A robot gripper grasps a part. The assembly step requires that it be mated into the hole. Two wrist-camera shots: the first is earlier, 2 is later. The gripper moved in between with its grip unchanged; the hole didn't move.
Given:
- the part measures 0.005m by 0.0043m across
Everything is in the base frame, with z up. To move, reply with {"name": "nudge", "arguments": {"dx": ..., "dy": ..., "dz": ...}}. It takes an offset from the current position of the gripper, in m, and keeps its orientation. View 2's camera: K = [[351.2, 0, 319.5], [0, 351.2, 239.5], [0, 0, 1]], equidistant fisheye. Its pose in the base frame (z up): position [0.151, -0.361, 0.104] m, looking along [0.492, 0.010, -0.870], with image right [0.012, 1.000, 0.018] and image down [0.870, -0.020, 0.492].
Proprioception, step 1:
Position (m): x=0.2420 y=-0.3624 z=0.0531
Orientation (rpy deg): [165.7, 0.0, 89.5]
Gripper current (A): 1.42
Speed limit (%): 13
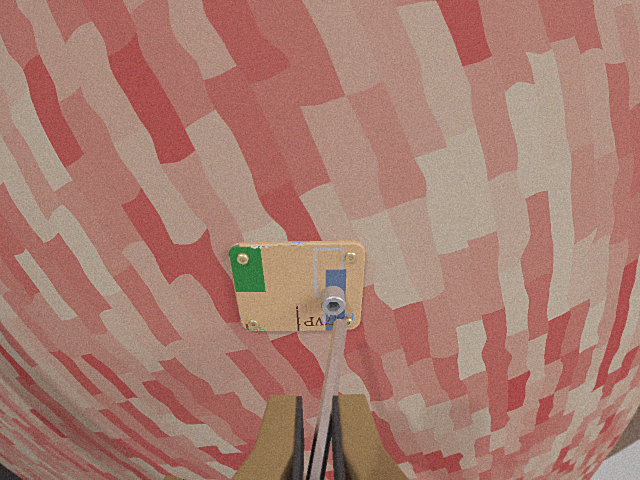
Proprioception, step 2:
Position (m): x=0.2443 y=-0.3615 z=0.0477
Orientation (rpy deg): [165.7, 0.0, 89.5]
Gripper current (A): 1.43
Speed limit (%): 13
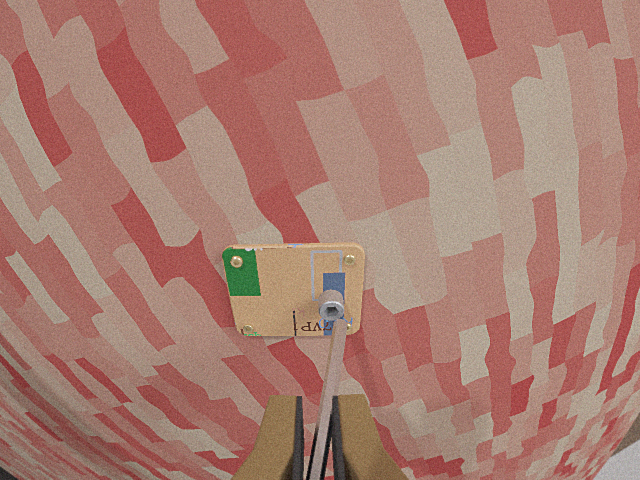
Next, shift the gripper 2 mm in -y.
{"name": "nudge", "arguments": {"dx": 0.0000, "dy": -0.0020, "dz": 0.0000}}
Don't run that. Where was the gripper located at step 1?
x=0.2420 y=-0.3624 z=0.0531
